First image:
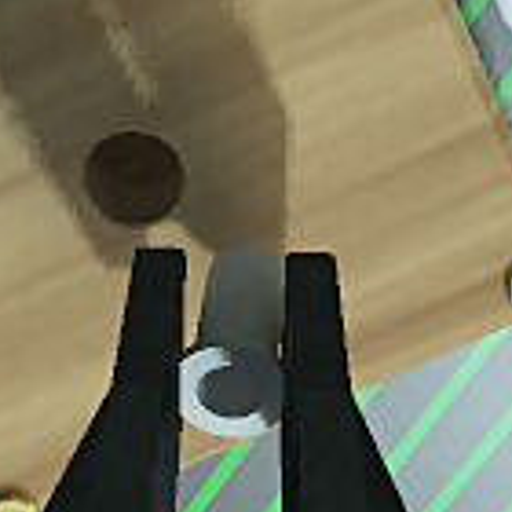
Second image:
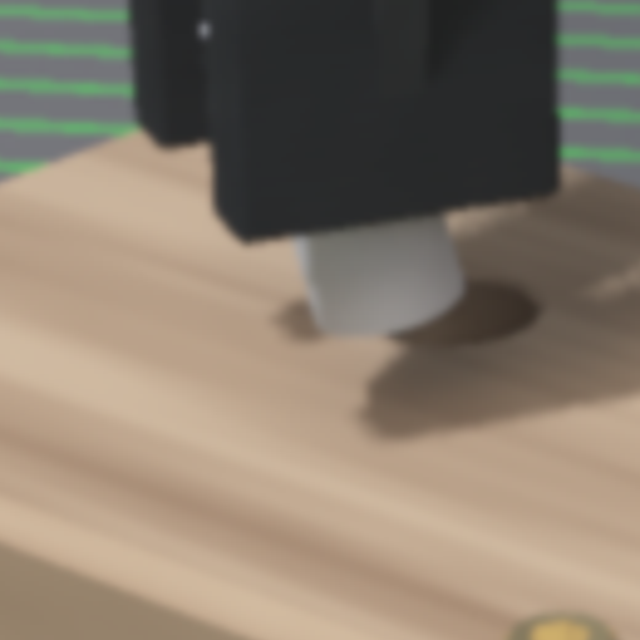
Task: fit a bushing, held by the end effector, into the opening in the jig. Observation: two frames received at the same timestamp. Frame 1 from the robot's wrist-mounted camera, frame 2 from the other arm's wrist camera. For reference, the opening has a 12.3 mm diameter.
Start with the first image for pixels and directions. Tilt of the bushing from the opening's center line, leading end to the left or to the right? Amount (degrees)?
3 degrees right

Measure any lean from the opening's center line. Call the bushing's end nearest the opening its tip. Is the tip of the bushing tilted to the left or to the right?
The tip is tilted to the right.
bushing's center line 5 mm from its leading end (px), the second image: (371, 235)

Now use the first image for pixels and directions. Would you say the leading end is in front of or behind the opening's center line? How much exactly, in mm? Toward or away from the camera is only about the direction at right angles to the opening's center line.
8.0 mm behind

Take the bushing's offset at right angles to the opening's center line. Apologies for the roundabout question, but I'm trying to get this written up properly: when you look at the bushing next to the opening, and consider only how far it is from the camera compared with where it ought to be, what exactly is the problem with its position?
It's too far from the camera
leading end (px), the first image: (247, 279)
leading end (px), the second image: (390, 302)

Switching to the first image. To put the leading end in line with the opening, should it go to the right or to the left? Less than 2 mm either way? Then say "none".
left

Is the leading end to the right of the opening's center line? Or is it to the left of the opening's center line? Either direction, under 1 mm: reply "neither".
right
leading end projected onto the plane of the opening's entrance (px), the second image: (394, 410)
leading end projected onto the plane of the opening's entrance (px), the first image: (247, 253)
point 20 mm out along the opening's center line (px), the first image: (120, 245)
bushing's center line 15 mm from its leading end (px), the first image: (236, 356)
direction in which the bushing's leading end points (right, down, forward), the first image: [0.03, -0.64, 0.77]

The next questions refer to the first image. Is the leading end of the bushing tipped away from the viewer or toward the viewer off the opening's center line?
toward

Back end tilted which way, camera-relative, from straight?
Away from the camera.
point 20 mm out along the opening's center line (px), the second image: (444, 43)
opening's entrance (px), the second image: (451, 307)
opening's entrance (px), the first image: (133, 180)
